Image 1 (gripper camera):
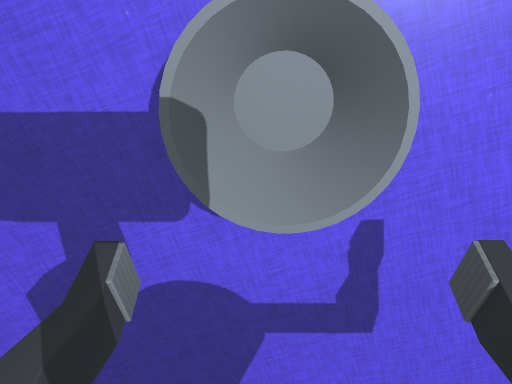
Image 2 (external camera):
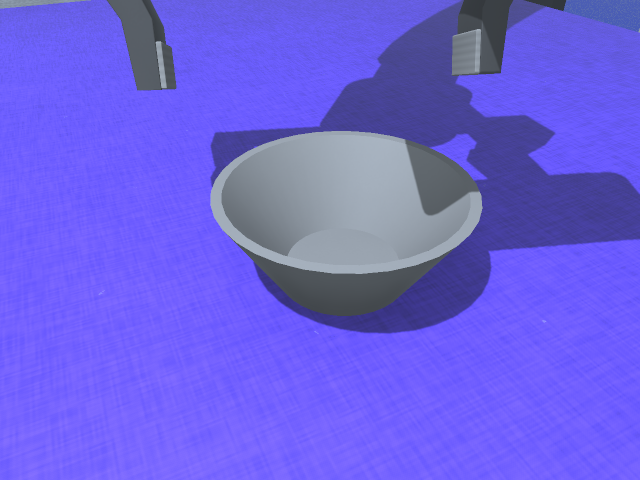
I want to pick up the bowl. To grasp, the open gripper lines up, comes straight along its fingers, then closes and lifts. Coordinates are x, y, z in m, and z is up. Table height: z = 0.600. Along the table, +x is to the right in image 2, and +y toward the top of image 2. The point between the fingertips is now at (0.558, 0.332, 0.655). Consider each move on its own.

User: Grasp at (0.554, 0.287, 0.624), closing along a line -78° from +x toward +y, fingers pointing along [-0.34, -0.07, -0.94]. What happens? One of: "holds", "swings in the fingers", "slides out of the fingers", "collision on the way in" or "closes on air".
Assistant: holds

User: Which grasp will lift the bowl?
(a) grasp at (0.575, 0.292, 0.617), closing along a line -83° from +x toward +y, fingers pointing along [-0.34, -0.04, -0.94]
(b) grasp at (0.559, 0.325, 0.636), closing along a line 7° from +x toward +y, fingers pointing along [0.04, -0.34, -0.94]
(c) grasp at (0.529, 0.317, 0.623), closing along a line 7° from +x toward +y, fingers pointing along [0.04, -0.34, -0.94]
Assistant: (a)

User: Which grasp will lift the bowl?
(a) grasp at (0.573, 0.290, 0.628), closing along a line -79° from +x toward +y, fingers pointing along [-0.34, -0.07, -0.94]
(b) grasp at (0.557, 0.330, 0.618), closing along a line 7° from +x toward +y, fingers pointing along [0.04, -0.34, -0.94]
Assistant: (a)

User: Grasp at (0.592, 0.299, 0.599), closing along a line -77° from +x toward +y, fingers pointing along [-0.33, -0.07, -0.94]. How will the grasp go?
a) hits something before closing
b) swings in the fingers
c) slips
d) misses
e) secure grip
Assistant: a

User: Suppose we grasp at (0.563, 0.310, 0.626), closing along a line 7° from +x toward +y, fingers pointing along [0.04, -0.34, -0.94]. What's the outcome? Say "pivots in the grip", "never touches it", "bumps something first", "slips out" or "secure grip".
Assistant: secure grip

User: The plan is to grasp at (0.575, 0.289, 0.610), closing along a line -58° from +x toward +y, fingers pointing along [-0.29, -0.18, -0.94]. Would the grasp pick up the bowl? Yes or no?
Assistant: Yes

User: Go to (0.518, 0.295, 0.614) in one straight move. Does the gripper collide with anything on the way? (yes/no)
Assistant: yes

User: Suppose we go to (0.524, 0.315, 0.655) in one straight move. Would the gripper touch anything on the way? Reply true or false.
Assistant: false
